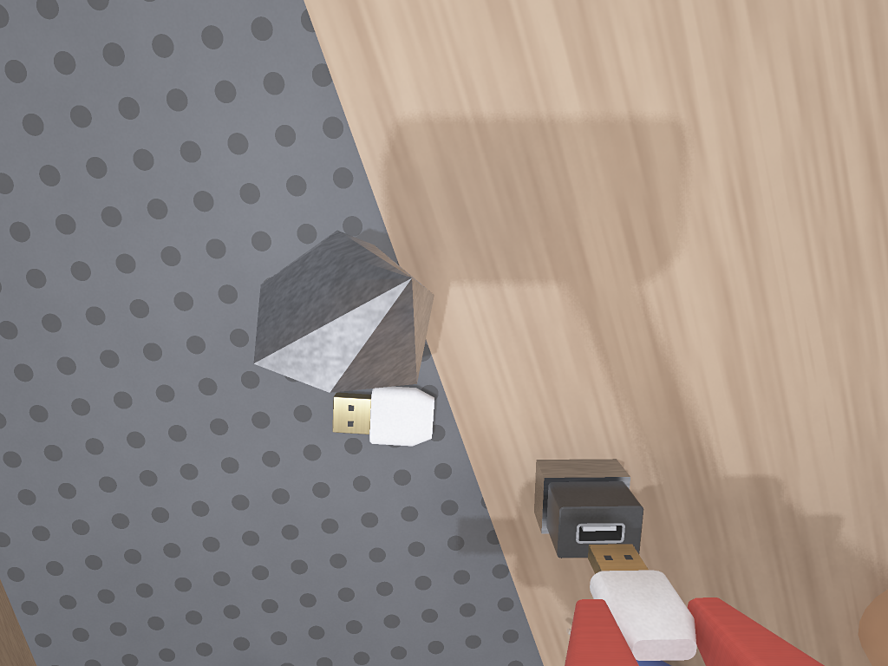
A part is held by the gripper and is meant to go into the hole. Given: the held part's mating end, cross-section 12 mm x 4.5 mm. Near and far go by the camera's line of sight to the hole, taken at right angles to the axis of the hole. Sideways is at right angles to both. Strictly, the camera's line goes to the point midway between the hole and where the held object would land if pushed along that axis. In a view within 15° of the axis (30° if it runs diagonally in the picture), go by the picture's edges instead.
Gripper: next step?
It's lined up and straight, so guide it straight in.

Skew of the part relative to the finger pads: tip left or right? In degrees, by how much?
0°

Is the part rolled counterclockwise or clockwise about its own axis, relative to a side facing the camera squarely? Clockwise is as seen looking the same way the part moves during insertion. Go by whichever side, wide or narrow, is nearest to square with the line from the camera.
clockwise

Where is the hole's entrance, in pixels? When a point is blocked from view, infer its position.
[600, 533]

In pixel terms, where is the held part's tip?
[609, 551]

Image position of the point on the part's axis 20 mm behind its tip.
[640, 607]

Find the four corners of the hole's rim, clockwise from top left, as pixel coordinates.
[579, 525], [622, 525], [621, 540], [578, 541]

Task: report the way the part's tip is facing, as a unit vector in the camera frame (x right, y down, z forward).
[-0.02, -0.20, 0.98]

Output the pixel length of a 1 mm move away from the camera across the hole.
3.1

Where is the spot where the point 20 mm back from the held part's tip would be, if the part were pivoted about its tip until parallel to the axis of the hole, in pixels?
[640, 608]

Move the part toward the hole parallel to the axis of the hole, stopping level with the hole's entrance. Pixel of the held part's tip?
[600, 533]
